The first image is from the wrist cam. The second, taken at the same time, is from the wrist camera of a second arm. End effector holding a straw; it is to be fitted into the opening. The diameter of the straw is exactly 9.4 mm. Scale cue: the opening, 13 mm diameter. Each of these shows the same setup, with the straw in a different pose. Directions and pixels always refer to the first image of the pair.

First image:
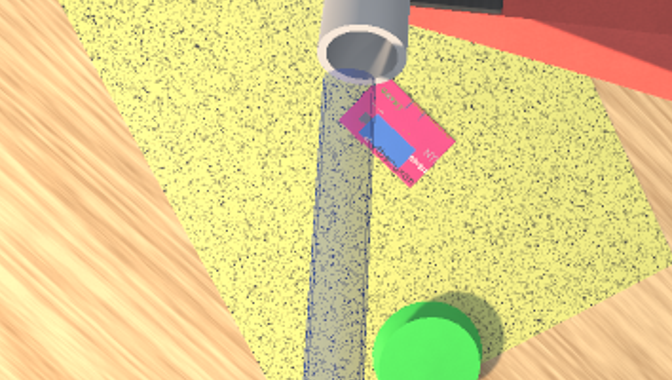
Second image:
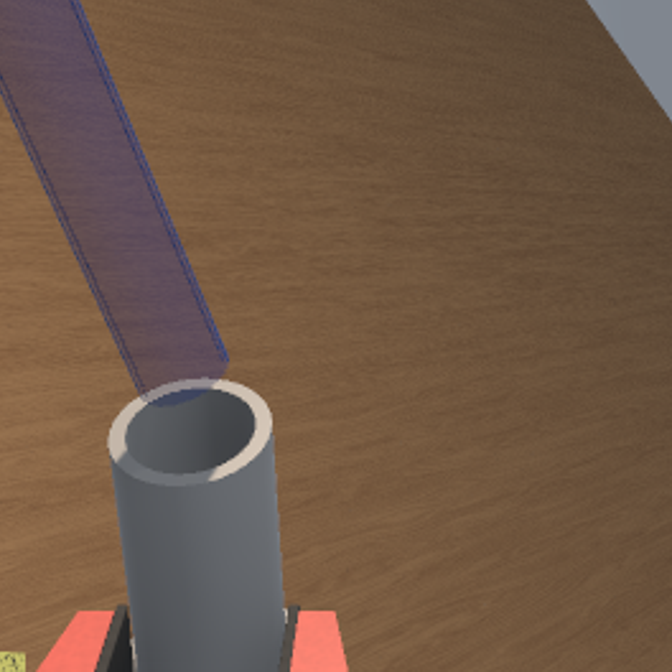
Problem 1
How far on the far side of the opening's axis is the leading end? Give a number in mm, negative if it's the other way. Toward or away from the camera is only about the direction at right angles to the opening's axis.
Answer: 1
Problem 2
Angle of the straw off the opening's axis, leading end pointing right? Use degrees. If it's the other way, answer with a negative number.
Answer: -3
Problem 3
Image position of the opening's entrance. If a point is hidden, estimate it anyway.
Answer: [362, 55]
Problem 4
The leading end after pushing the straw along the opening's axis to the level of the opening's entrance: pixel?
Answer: [352, 57]

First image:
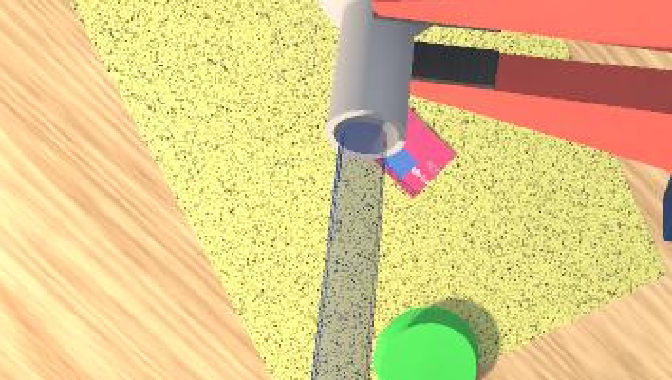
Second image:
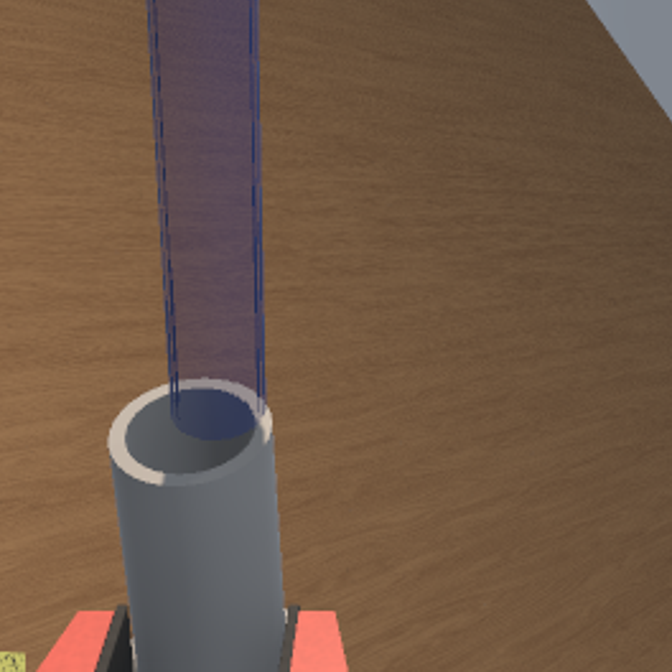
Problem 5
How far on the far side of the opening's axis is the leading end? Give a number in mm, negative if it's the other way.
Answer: -3
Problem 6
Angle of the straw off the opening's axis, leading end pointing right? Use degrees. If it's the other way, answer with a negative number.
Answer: -1
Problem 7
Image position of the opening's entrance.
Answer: [366, 135]
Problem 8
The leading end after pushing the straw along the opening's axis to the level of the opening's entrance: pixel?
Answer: [364, 126]

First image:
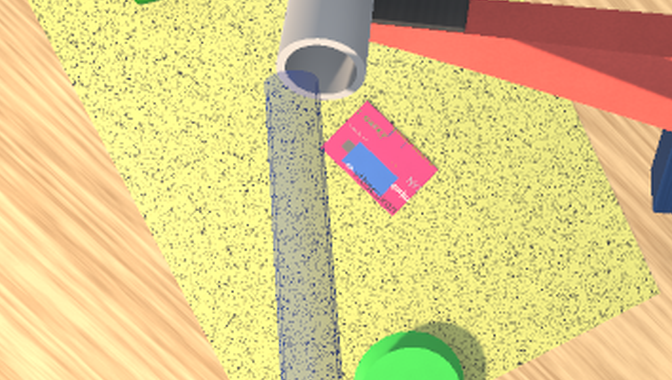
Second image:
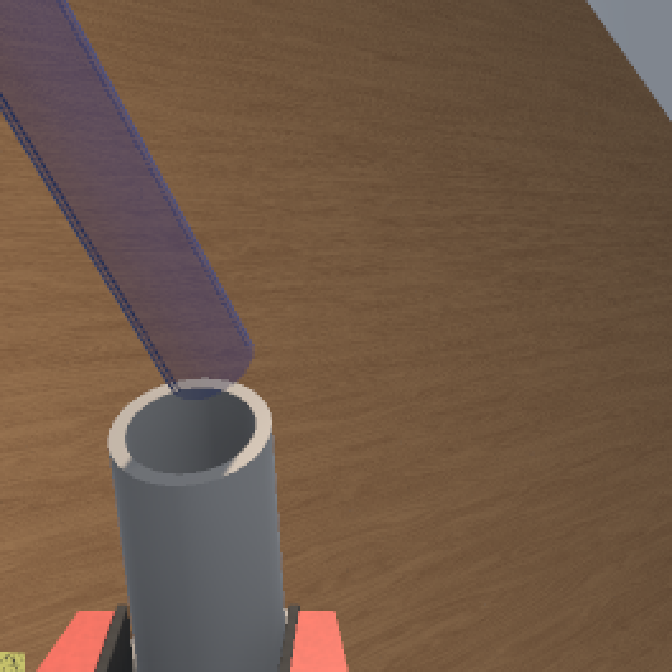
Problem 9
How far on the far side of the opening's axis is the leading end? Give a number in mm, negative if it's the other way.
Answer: -1
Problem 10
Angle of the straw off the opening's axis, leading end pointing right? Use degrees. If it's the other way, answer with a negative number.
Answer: -12
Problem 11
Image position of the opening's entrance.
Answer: [321, 70]
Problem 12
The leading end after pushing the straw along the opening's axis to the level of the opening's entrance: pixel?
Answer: [295, 63]

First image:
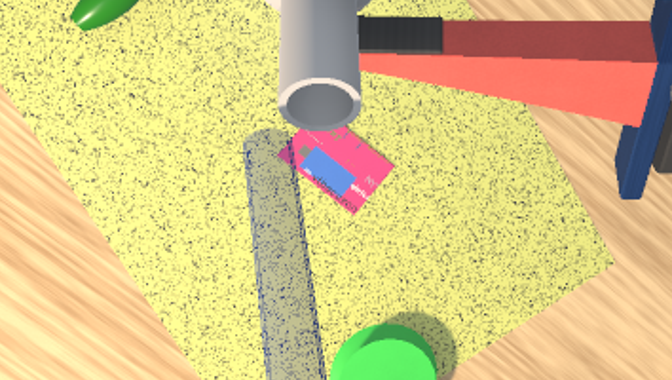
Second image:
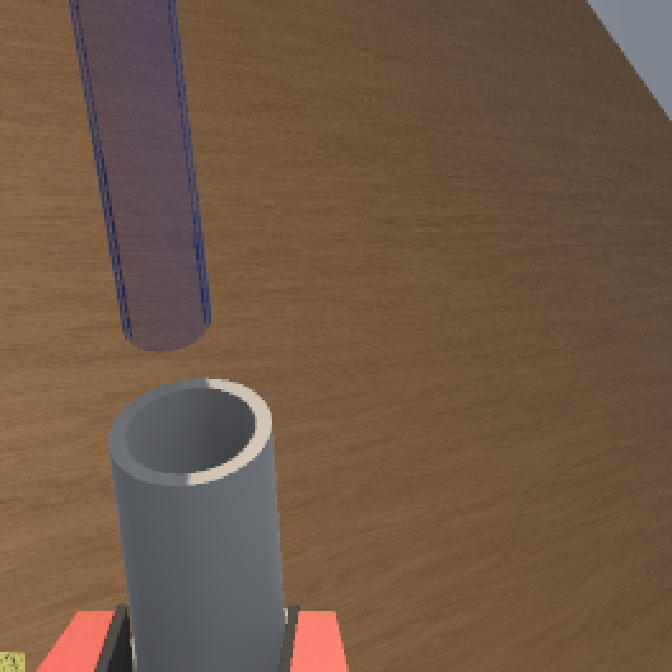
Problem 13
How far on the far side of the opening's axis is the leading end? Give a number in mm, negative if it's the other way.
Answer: 5
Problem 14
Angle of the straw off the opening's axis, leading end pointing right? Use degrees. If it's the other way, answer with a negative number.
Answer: -7
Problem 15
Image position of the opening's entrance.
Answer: [320, 105]
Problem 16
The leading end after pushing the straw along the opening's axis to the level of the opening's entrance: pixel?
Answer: [268, 121]

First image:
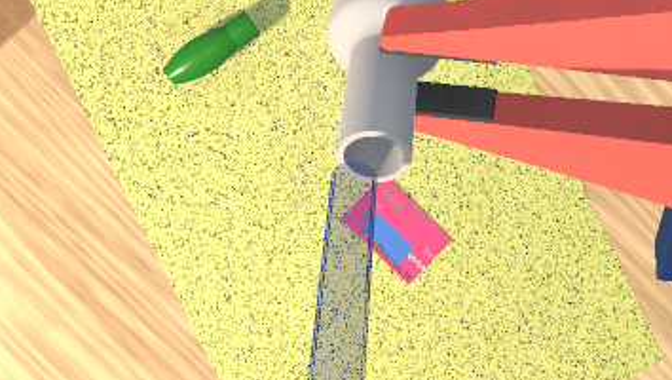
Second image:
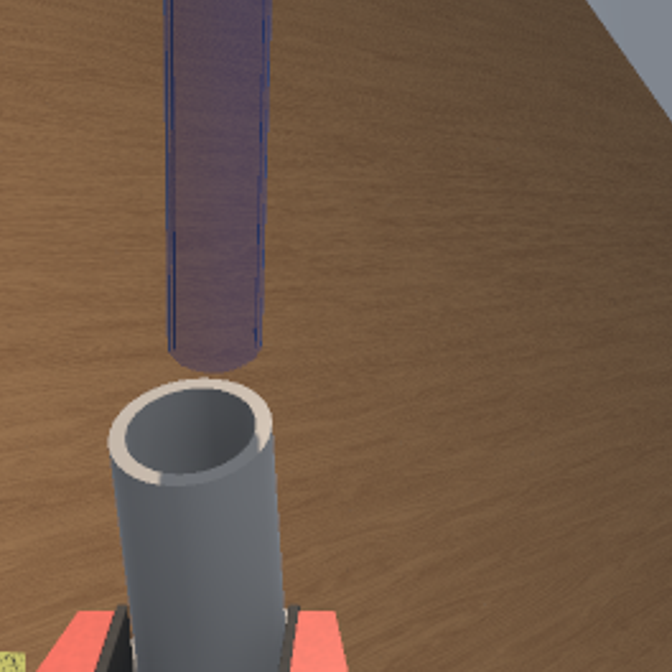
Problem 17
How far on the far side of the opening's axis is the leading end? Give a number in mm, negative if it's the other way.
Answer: -2
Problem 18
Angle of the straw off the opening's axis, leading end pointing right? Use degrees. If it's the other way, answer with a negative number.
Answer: -1
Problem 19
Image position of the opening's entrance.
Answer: [374, 157]
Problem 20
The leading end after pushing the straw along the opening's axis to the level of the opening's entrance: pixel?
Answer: [357, 149]
